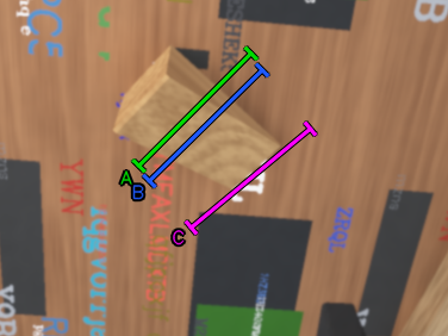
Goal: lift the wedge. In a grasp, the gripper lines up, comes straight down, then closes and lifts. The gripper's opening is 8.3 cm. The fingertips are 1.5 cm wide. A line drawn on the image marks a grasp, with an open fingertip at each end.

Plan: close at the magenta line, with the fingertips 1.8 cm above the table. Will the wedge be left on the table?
Yes.
